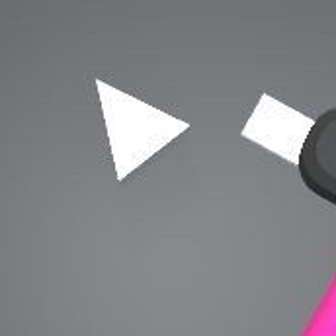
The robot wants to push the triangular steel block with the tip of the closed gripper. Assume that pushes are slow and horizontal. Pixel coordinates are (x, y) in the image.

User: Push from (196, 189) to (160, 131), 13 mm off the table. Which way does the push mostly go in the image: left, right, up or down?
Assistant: up

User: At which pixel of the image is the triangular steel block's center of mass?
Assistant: (135, 133)

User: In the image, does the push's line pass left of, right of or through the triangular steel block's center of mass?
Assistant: Right of it

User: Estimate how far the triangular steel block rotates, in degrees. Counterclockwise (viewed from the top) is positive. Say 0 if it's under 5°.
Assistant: 31
